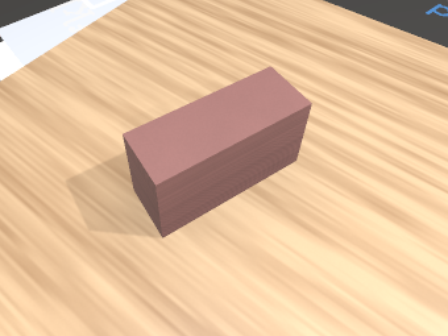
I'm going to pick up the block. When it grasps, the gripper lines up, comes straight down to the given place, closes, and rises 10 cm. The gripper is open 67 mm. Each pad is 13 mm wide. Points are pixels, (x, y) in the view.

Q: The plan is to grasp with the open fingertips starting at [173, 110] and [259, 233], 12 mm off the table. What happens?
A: It's held firmly, and lifts cleanly.
